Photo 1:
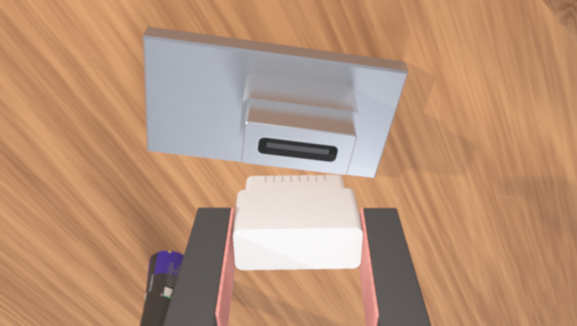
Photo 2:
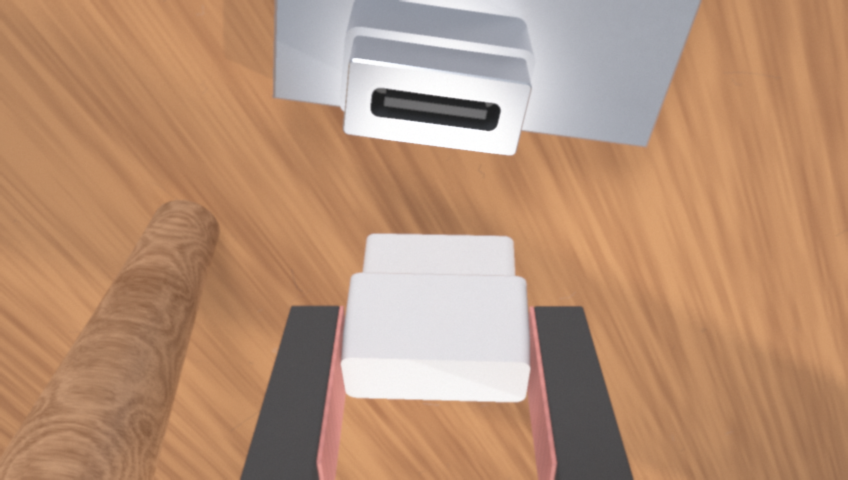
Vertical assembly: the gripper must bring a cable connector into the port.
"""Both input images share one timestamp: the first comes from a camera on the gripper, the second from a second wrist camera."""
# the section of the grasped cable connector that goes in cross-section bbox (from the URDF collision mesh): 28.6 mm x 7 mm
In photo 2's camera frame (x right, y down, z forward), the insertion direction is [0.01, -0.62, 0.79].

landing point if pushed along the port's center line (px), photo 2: [439, 155]
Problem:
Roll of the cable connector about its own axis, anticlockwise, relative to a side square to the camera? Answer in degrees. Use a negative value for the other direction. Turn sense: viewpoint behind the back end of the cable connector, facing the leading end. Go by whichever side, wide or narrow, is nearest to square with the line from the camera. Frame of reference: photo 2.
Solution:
1
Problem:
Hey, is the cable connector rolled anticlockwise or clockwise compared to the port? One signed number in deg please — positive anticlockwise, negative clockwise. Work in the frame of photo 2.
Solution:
9
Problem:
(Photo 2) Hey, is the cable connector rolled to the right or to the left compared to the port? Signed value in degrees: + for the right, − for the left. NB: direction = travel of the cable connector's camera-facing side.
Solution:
-9
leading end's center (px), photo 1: [295, 185]
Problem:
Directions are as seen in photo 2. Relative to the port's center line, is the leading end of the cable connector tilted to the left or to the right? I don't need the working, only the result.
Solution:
right
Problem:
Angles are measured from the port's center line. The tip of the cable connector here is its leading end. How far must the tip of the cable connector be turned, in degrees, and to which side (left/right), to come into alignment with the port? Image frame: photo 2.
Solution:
2 degrees, left
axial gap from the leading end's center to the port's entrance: 34 mm
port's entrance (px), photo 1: [297, 149]
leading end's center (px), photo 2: [439, 246]
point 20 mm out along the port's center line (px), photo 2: [435, 157]
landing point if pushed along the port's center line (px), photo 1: [295, 122]
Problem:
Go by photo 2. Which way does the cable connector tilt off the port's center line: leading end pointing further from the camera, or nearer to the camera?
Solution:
nearer
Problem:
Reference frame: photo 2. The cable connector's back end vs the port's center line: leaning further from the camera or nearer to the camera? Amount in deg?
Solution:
further, 9 degrees
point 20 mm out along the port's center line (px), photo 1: [297, 185]
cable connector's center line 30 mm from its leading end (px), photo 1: [297, 247]
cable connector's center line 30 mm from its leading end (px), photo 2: [435, 377]
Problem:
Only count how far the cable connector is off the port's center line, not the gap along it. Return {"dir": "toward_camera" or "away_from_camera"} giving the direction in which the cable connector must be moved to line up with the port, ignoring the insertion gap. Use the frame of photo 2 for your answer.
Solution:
{"dir": "toward_camera"}
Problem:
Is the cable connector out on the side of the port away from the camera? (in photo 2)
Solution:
Yes
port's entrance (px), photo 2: [435, 109]
